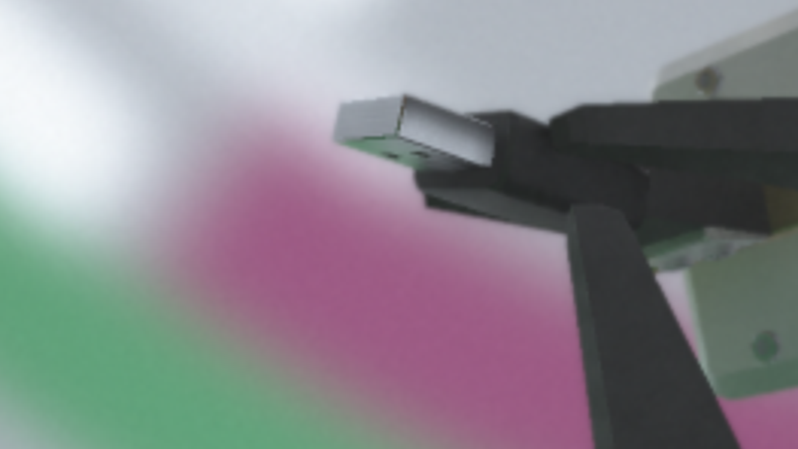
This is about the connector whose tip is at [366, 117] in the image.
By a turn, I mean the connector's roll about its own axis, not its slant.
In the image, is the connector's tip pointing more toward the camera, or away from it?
Toward
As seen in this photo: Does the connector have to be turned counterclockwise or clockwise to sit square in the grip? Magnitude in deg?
17° counterclockwise
